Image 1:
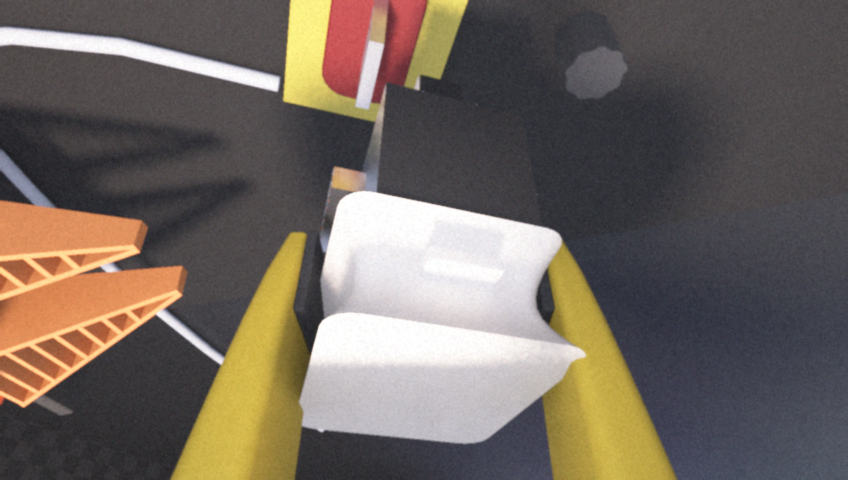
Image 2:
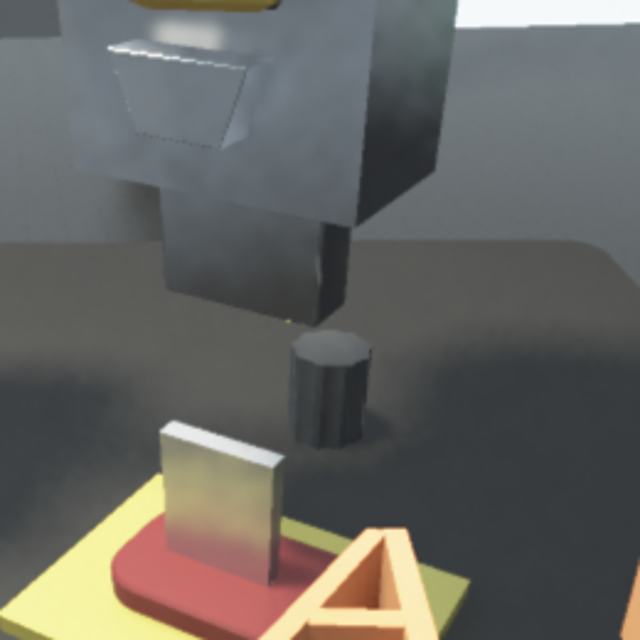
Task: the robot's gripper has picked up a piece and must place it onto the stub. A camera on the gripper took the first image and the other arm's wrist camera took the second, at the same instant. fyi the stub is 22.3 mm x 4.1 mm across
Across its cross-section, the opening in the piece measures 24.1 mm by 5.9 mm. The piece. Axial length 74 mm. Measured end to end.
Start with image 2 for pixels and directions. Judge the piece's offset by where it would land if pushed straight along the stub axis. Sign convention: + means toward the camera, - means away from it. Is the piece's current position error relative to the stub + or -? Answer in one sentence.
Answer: The error is -.
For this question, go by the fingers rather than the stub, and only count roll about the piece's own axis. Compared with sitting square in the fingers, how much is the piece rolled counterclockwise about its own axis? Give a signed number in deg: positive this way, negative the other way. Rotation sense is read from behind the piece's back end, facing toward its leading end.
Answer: -16
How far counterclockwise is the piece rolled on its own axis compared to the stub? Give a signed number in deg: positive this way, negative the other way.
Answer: -1
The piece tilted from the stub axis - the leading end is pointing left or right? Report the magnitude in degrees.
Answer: 0 degrees
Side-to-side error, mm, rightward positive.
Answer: 5.3 mm
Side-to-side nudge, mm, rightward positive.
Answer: -5.3 mm
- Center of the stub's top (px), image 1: (368, 77)
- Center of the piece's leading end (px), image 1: (424, 125)
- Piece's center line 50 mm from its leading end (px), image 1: (422, 282)
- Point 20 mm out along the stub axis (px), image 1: (363, 121)
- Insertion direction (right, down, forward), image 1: [0.01, -0.78, 0.62]
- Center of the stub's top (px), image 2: (221, 443)
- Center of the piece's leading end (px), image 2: (253, 296)
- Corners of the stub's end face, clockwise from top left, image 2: (159, 431), (172, 421), (284, 456), (273, 467)
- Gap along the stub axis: 19.6 mm
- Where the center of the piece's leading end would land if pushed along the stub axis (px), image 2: (251, 399)
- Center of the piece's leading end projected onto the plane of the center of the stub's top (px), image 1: (424, 81)
